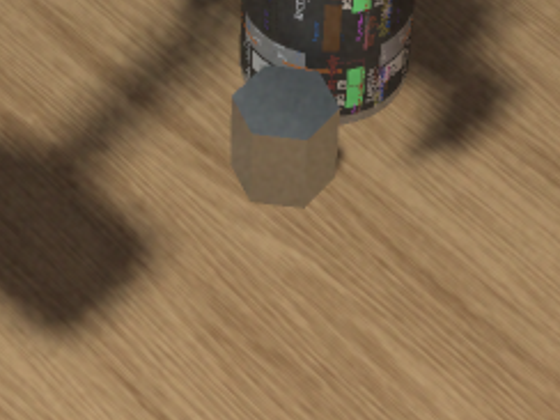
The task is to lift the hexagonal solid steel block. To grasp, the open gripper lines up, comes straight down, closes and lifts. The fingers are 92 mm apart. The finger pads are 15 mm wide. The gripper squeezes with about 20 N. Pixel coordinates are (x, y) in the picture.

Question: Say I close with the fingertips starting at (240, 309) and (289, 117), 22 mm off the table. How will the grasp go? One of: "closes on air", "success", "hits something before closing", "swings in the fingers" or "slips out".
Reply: hits something before closing
